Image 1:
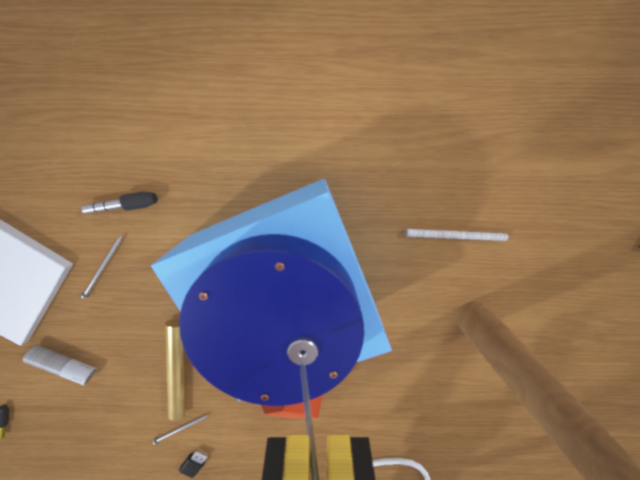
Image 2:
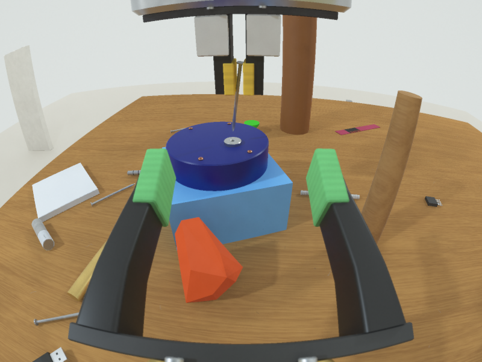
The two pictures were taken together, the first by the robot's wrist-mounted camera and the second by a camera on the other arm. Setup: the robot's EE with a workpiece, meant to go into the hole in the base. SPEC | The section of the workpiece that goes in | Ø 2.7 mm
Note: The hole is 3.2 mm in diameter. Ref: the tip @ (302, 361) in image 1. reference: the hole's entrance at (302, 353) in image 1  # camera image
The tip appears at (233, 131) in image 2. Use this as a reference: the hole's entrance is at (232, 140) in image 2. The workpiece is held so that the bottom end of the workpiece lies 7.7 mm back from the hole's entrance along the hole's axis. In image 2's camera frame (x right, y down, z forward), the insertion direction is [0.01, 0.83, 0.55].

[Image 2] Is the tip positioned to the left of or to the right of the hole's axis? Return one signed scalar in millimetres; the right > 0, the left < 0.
0
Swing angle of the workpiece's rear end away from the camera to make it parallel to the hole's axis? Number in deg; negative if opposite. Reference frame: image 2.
11
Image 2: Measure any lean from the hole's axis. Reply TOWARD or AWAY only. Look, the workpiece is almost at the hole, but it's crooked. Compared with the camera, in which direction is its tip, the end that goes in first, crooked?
AWAY
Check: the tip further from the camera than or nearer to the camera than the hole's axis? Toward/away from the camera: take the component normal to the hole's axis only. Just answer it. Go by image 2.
Further
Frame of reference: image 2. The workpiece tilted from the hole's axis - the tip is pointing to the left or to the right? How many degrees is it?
Left, 6°
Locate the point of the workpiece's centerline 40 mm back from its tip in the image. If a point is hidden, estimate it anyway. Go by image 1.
(312, 453)
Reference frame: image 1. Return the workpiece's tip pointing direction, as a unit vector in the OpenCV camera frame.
[-0.13, -0.48, 0.87]
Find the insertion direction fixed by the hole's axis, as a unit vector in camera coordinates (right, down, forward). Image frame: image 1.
[0.00, -0.32, 0.95]
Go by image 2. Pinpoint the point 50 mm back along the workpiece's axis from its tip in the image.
(238, 77)
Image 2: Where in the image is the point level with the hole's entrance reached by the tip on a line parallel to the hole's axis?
(233, 139)
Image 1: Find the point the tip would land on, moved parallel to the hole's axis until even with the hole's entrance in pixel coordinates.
(302, 350)
